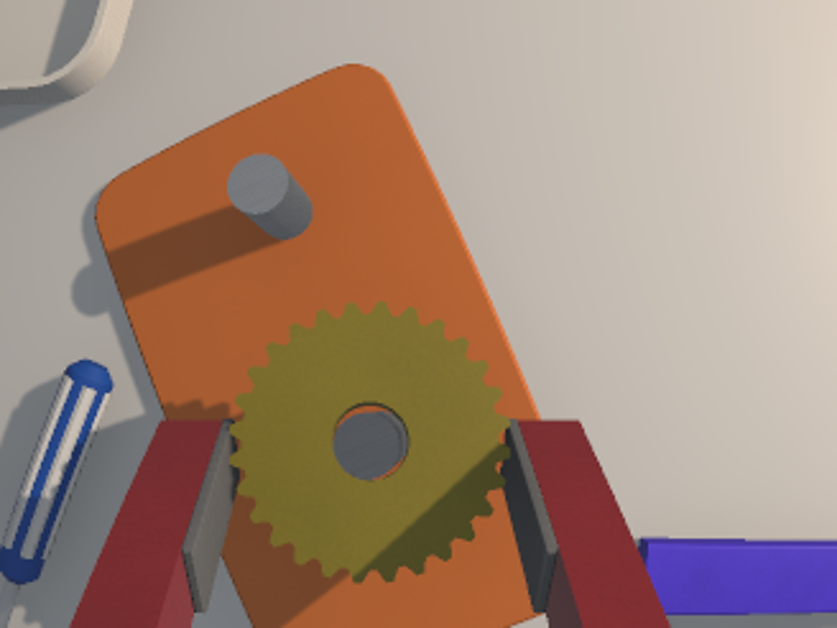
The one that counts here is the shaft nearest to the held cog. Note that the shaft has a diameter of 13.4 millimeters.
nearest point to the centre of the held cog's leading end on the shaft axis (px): [363, 447]
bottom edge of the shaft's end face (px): [366, 479]
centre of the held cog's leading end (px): [369, 443]

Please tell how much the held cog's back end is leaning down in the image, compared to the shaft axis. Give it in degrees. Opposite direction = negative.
-5

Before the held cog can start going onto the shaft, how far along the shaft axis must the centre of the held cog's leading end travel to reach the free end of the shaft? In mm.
Hard to tell when looking along the axis: roughly 0 to 10 mm. A side view would help.
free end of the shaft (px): [366, 446]
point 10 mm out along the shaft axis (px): [358, 449]
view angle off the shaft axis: 8 degrees

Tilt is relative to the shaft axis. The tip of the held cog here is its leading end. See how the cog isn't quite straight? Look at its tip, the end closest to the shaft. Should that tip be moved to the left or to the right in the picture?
Right
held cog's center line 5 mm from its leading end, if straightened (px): [366, 444]
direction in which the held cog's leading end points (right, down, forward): [0.00, 0.05, 1.00]

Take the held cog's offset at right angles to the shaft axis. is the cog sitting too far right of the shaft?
yes
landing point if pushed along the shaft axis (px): [372, 441]
